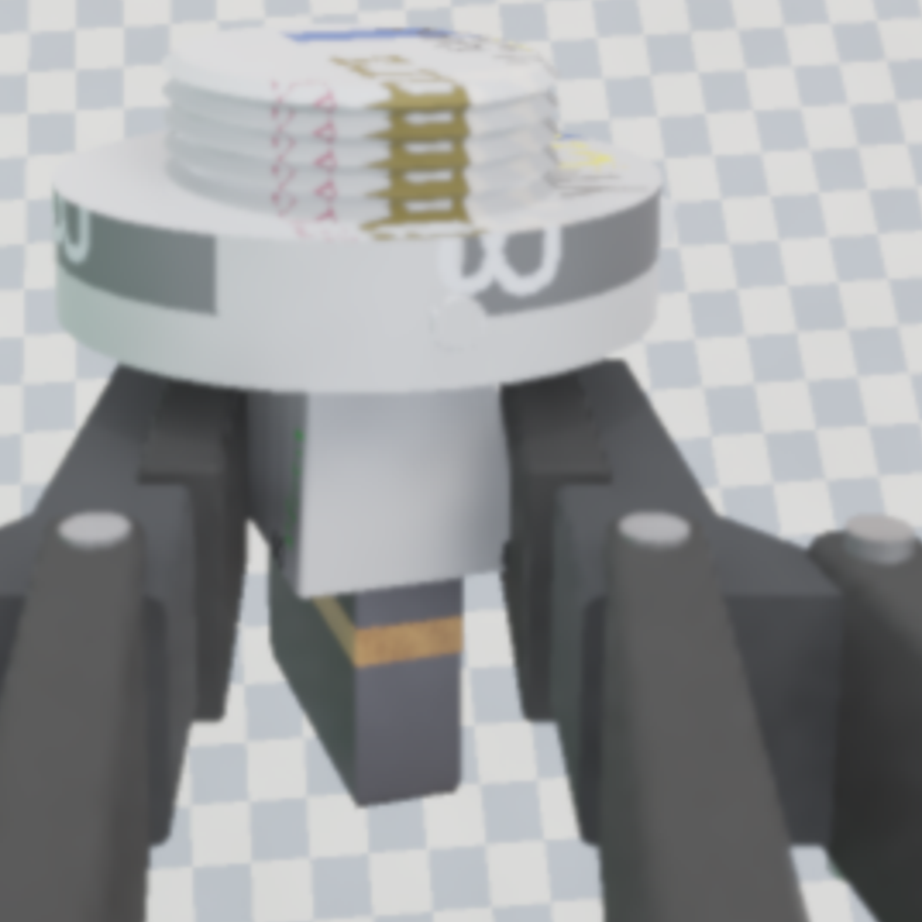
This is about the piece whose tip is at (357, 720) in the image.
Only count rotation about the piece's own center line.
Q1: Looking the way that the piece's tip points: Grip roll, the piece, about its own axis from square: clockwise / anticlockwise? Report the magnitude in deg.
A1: Anticlockwise, 17°

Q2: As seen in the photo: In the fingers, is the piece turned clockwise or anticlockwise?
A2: Anticlockwise

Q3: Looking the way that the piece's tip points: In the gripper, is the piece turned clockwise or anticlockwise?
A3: Anticlockwise

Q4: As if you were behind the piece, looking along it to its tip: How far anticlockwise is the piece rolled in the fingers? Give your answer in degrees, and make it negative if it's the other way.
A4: 17
